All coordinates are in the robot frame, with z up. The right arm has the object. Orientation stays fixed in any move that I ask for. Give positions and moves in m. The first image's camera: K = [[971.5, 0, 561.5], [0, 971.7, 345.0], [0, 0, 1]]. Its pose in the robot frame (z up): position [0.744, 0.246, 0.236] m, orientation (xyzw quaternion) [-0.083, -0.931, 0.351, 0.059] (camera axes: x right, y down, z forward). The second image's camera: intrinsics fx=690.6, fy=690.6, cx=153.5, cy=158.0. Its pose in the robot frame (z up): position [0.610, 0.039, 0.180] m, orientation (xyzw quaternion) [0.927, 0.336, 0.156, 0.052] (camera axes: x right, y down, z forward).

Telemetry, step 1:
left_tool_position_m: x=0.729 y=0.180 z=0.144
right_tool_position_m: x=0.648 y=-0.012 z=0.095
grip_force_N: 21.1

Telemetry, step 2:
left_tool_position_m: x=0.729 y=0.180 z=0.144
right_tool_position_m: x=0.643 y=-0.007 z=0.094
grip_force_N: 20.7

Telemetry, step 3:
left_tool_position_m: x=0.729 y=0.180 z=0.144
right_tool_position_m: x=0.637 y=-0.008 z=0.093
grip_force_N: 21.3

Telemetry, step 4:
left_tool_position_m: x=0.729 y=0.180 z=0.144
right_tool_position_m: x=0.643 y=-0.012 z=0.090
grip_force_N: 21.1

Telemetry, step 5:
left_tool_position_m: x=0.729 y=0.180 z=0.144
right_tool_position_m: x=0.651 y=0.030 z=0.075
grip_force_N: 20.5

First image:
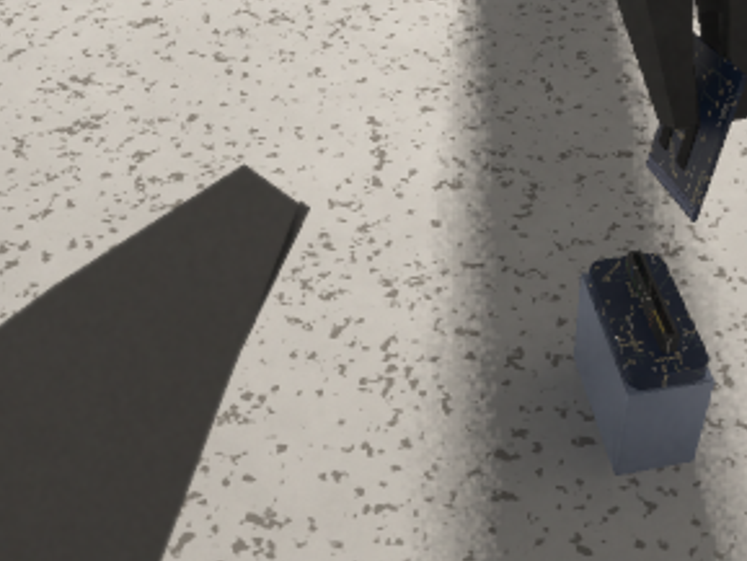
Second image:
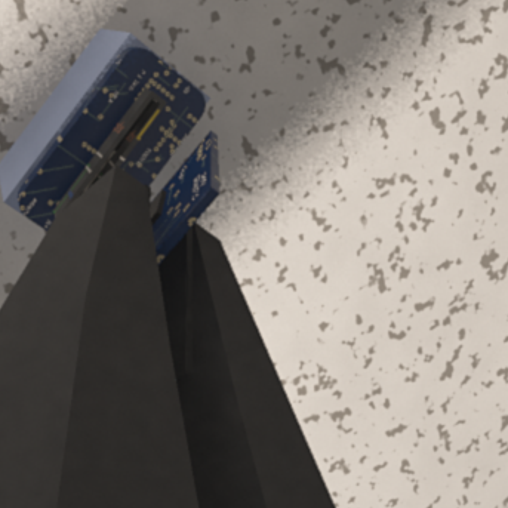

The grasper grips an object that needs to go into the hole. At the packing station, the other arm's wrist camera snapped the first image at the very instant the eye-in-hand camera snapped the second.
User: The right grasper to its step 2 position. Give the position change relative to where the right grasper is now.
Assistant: x=-0.008 y=-0.037 z=0.019
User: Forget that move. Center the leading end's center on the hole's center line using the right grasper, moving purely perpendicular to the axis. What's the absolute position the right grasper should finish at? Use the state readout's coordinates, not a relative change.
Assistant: x=0.651 y=0.030 z=0.075
